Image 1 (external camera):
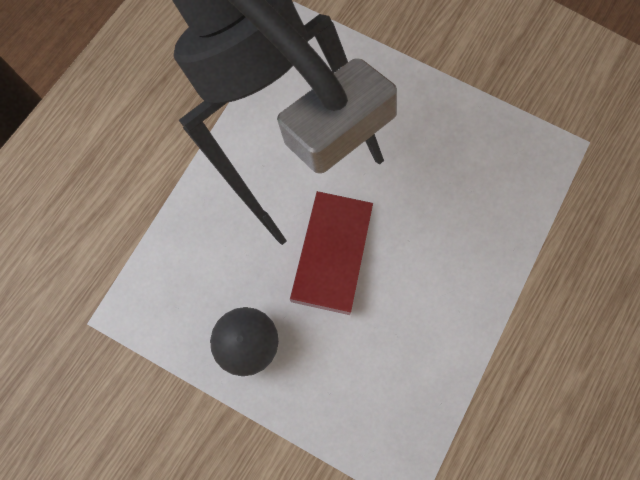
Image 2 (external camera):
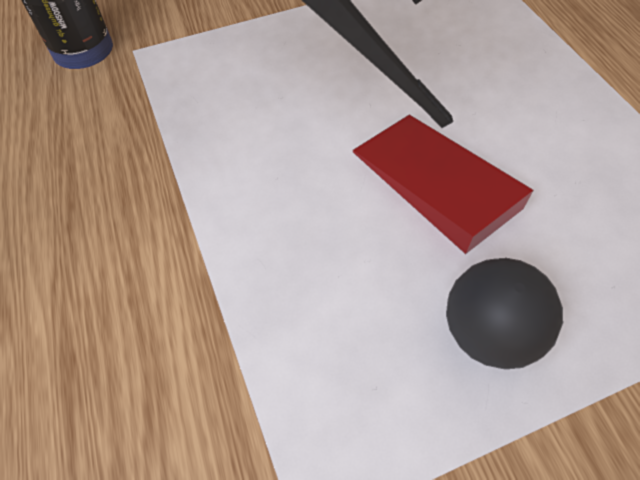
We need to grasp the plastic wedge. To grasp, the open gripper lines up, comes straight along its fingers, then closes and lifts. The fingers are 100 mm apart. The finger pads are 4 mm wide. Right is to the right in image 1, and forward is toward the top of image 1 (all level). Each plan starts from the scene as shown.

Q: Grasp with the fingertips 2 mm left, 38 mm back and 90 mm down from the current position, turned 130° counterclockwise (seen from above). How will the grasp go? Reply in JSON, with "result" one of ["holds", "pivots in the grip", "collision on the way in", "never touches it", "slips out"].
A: {"result": "holds"}

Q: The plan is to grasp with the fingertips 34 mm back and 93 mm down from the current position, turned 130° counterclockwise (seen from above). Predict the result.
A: It's held firmly, and lifts cleanly.

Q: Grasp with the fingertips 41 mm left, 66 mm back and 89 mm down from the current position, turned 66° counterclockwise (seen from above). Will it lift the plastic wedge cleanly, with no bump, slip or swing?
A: No

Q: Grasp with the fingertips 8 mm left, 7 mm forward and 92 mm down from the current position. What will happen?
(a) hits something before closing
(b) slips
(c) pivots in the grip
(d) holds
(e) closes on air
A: b

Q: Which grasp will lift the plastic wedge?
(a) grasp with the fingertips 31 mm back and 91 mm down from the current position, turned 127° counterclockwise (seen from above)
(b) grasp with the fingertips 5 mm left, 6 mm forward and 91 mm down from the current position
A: (a)

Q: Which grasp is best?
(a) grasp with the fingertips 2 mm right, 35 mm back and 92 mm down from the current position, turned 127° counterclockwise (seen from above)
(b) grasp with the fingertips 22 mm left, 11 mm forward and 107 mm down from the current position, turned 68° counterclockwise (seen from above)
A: (a)

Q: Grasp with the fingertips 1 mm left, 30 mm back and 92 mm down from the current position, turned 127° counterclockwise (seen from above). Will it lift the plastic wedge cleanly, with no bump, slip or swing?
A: Yes.

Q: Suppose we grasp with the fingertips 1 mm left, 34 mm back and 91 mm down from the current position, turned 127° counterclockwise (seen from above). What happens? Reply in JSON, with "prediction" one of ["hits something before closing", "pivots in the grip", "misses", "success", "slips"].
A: {"prediction": "success"}
